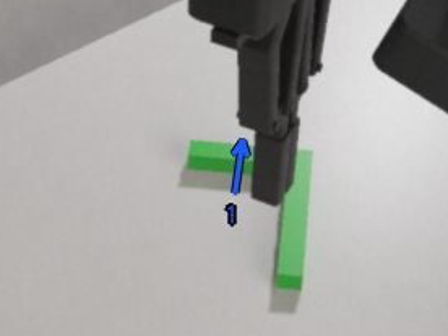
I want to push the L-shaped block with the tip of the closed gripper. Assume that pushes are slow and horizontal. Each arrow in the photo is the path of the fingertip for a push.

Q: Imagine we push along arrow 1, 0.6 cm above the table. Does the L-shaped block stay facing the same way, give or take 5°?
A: No
